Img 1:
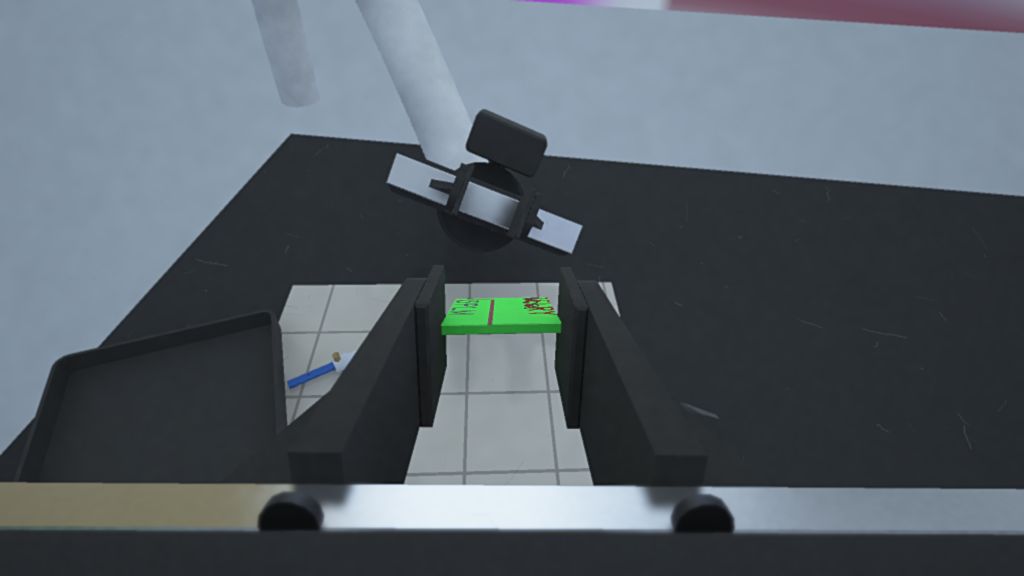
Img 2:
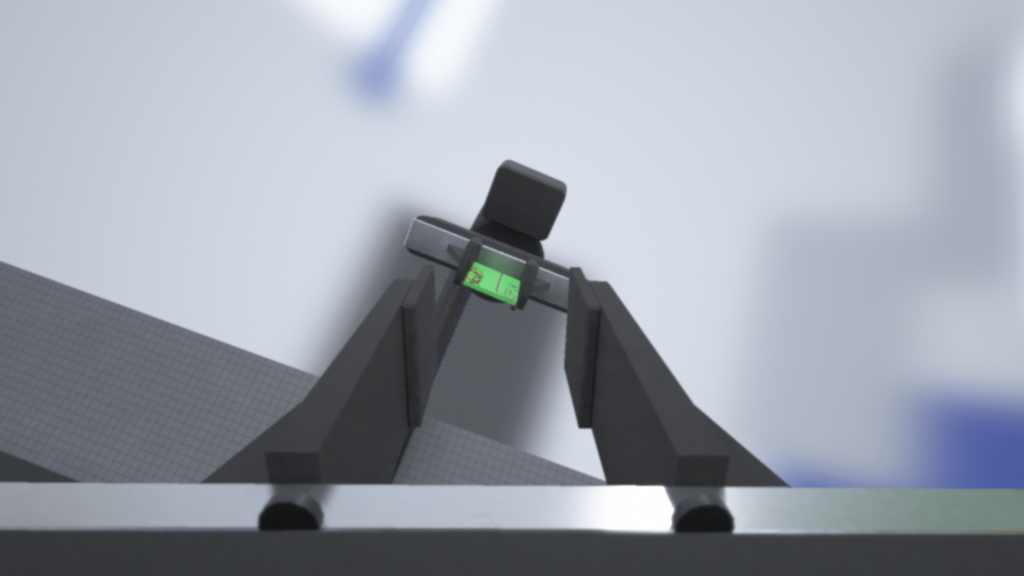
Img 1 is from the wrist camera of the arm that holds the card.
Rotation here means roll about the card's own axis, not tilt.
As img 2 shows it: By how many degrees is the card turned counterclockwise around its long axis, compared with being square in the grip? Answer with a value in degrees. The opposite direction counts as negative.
-2

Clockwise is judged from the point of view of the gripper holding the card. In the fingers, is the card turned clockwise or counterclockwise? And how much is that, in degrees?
counterclockwise, 2°

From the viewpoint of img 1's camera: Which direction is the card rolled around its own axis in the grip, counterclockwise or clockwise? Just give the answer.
counterclockwise
